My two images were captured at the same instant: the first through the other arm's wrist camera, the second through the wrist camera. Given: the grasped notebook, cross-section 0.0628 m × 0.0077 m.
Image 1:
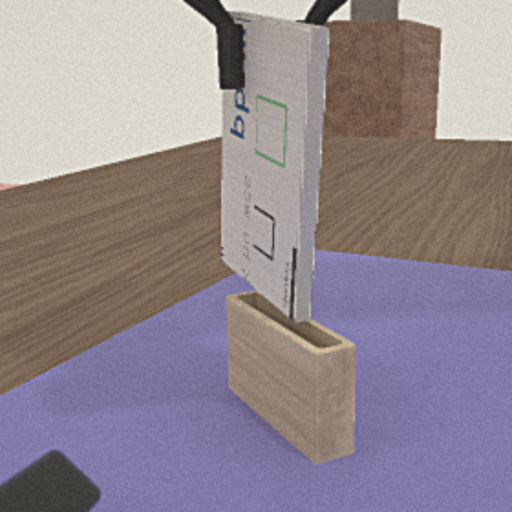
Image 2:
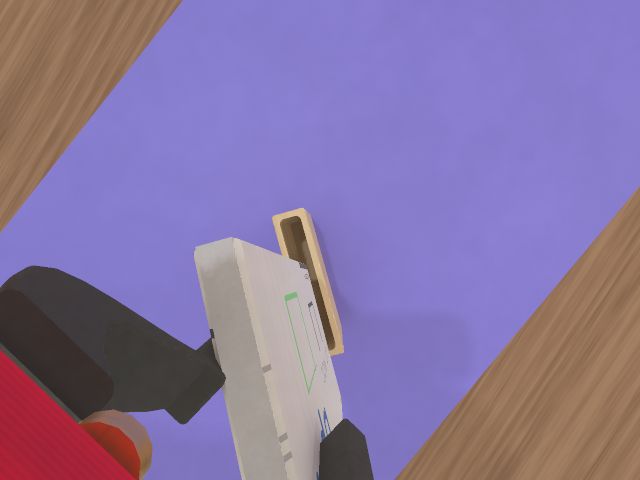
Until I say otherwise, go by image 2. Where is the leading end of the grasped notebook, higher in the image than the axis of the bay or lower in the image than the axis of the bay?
Lower
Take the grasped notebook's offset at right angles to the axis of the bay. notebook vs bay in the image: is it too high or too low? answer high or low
low
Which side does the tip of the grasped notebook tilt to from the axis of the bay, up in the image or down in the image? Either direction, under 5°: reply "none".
Down
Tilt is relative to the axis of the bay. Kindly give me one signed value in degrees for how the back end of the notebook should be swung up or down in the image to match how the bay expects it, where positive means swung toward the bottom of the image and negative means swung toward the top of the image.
+8°
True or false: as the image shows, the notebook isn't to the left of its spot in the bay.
True
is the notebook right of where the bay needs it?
yes
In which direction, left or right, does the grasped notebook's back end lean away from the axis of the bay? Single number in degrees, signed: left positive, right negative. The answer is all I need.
1
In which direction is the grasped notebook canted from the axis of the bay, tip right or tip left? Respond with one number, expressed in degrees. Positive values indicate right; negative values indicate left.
1
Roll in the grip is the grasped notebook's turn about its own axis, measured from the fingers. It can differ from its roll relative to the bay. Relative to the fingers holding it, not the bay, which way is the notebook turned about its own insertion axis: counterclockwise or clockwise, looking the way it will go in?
Clockwise
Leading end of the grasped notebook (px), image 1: x=262, y=287
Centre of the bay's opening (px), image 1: x=284, y=317
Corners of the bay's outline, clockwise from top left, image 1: x=234, y=296, x=257, y=292, x=345, y=343, x=319, y=349
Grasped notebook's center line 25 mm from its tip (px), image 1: x=264, y=227
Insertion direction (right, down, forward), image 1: [0.01, 0.95, 0.31]
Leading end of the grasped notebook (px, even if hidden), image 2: x=315, y=333
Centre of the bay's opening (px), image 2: x=307, y=284
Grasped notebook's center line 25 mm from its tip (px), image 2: x=310, y=344
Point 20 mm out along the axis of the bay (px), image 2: x=303, y=292
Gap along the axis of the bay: 5 mm
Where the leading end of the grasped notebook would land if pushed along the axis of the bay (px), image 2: x=316, y=329
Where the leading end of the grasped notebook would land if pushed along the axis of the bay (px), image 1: x=262, y=300
